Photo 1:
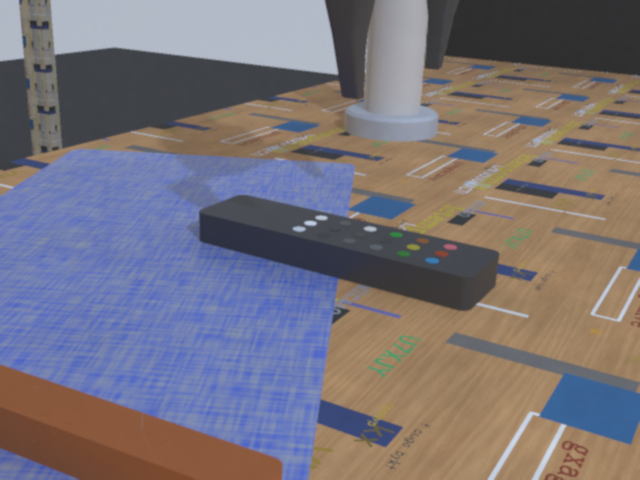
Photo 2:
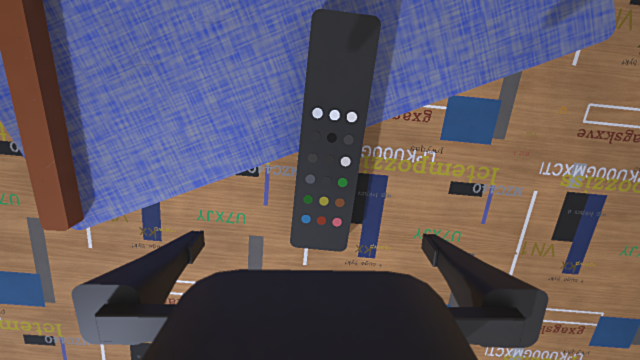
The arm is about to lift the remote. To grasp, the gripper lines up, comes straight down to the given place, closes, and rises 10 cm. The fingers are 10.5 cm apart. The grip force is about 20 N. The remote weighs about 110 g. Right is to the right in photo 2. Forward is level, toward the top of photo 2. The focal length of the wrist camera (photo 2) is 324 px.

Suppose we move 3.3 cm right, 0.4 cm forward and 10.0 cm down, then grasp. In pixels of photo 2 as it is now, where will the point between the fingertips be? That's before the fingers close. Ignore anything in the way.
[357, 174]

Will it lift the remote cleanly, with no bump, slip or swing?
Yes.
